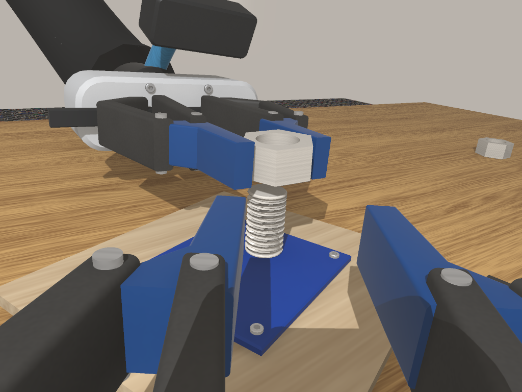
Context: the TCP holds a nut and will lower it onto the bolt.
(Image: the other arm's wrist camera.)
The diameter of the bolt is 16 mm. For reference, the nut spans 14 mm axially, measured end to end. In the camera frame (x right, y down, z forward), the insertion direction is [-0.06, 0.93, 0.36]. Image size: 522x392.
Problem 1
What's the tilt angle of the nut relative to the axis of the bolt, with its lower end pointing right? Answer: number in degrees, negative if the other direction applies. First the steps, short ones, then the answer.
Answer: Lower end at x=276, y=173
10 mm back along its center line: x=277, y=148
If it were straight, that would be at x=278, y=148
The difference has a component of 0.8 px left
At about 2.64 px/mm, that's 0.8 / 2.64 = 0.3 mm
Its upper end leans asin(0.3 / 10) = 2° that way, so its lower end points right
Answer: 2
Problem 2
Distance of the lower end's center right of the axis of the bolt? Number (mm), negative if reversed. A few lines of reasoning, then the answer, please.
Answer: Lower end at x=276, y=173, bolt at x=267, y=190
Gap along the axis ≈ 6.5 mm
Pushed straight on, it lands at x=275, y=188
Its miss has a component of 7.3 px right
Scale that way ≈ 2.55 px/mm
Offset = 7.3 / 2.55 = 2.9 mm
Answer: 2.9
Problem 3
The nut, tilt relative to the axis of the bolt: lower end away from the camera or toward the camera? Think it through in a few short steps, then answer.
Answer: If it were straight, the nut would be seen about 72° from end-on
It's seen about 70° from end-on
Its upper end leans 72 - 70 = 2° toward the camera, so its lower end points away from the camera
Answer: Away
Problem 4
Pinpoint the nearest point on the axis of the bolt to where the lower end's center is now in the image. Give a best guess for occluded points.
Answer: x=268, y=174
